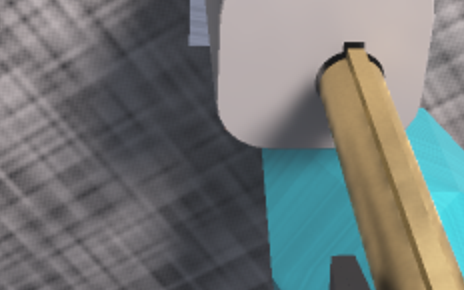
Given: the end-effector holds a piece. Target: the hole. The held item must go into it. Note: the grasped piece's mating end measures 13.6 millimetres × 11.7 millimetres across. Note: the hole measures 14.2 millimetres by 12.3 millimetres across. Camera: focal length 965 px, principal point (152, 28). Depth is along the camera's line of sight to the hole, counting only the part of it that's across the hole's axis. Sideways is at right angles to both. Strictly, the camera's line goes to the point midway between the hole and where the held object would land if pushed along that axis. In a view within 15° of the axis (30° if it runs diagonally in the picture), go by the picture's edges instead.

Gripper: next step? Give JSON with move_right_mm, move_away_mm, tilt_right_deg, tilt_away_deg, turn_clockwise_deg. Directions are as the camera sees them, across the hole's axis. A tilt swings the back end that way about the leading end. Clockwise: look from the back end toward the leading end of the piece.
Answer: {"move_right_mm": 0.0, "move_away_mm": 0.0, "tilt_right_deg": 0, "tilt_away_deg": 0, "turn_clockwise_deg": 0}

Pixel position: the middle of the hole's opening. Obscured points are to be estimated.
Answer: (349, 80)

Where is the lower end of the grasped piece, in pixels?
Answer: (350, 83)

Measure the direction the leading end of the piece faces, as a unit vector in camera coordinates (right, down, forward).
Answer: [0.00, -0.48, 0.88]

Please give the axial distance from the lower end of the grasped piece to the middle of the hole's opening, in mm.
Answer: 1.1 mm

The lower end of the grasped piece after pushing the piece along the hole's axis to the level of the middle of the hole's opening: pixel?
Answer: (349, 80)
